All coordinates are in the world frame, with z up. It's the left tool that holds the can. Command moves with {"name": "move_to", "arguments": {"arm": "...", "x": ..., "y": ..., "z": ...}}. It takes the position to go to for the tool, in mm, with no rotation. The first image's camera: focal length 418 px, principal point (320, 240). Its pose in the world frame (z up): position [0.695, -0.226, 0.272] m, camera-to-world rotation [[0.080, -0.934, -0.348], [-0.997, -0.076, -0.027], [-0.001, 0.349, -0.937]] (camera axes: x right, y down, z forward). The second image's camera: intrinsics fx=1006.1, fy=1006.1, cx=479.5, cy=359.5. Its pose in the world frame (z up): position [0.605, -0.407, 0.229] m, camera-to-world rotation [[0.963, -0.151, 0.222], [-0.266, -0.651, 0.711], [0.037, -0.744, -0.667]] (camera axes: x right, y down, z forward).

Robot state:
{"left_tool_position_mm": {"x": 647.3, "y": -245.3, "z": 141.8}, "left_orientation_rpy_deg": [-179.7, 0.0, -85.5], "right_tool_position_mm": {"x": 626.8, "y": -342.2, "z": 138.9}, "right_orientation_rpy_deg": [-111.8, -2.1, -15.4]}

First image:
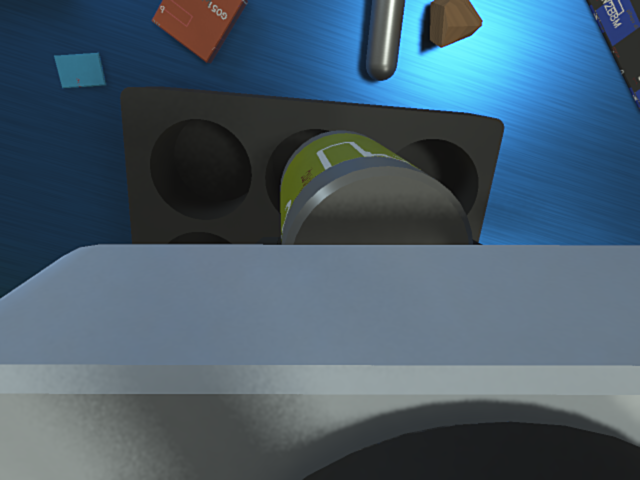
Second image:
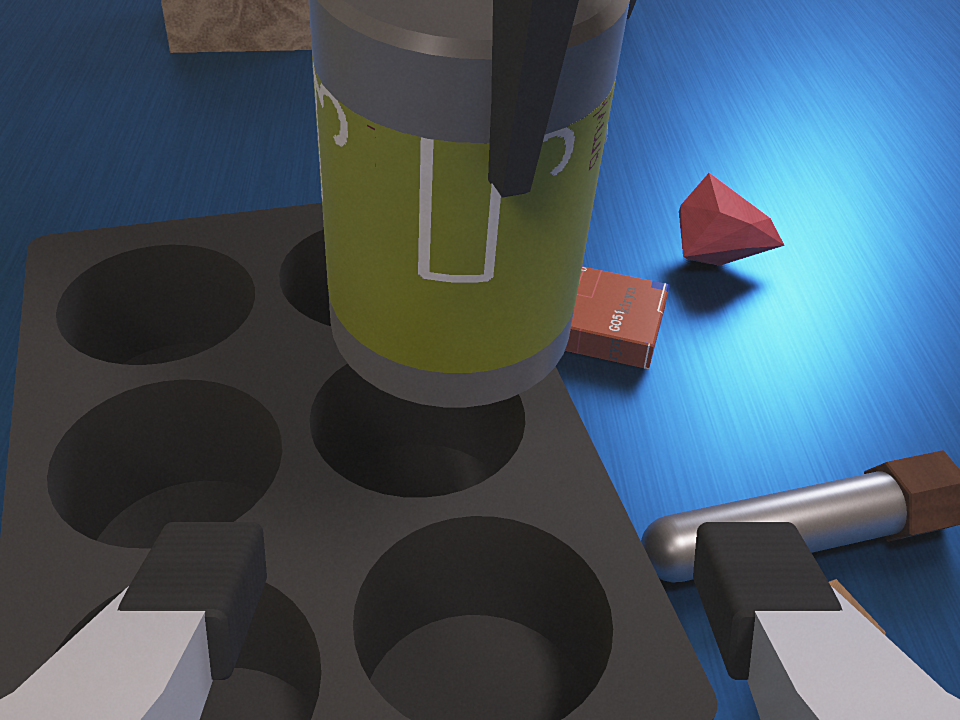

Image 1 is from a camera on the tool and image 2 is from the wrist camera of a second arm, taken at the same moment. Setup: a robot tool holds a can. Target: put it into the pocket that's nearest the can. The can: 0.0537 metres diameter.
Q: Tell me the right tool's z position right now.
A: 138.9
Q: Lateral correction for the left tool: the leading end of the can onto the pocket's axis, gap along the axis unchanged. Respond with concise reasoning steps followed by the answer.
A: Now at {"x": 647.3, "y": -245.3, "z": 141.8}
Move by {"x": -5.2, "y": 10.8, "z": 0.0}
x: 647.3 - 5.2 = 642.1
y: -245.3 + 10.8 = -234.5
z: 141.8 + 0.0 = 141.8
Answer: {"name": "move_to", "arguments": {"arm": "left", "x": 642.1, "y": -234.5, "z": 141.8}}
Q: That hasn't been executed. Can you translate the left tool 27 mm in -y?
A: {"name": "move_to", "arguments": {"arm": "left", "x": 647.3, "y": -272.3, "z": 141.8}}
